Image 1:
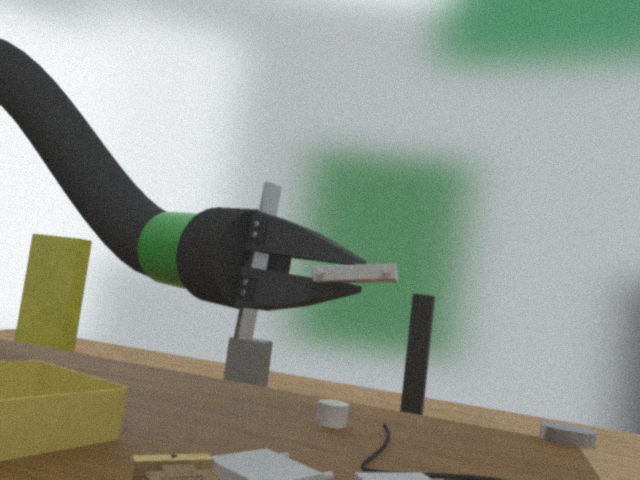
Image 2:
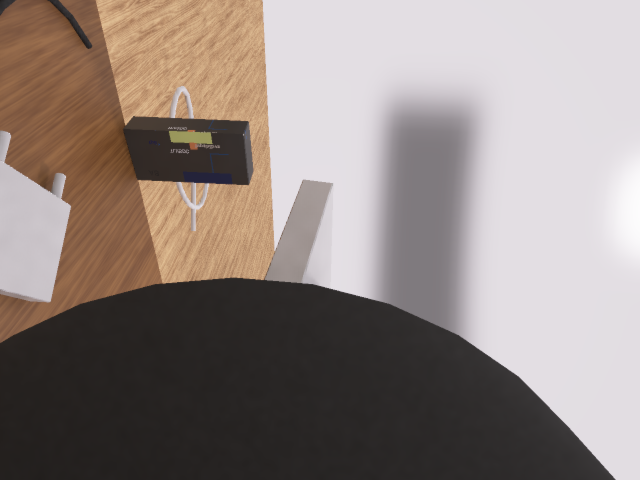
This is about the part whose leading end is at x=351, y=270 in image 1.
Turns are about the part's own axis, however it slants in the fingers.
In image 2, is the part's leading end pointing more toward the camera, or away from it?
away

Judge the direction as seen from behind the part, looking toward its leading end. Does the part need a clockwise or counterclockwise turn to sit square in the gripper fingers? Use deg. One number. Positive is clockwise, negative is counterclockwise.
-11

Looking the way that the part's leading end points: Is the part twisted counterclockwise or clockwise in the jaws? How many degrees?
clockwise, 11°

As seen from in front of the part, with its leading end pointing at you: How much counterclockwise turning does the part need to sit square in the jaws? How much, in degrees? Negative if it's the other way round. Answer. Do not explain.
-11
